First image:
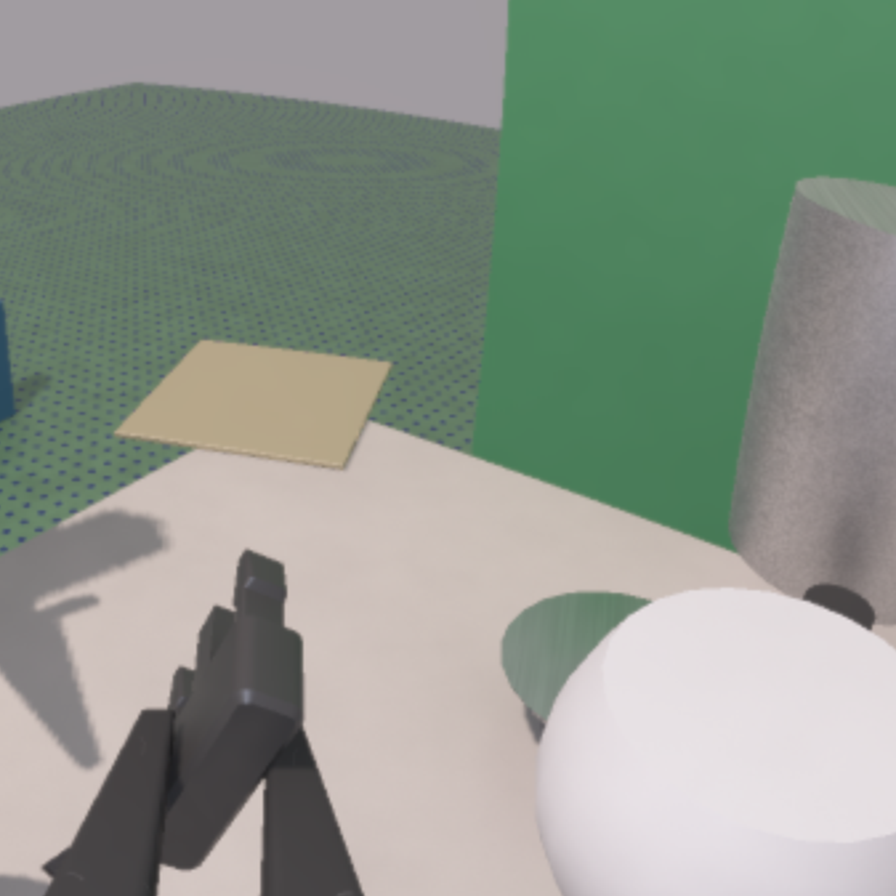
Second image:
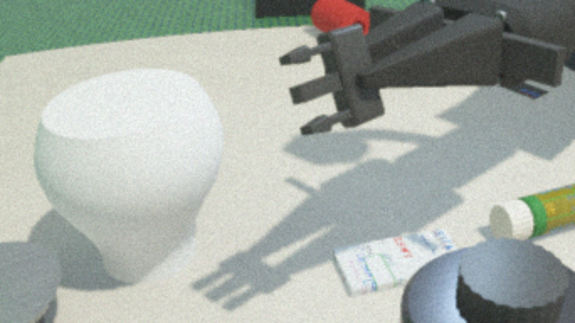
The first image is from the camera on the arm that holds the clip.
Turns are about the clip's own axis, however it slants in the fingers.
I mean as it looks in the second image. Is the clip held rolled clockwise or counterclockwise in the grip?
counterclockwise
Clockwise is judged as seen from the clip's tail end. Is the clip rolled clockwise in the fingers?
yes
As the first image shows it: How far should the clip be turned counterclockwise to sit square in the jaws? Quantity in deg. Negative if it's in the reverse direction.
21.1
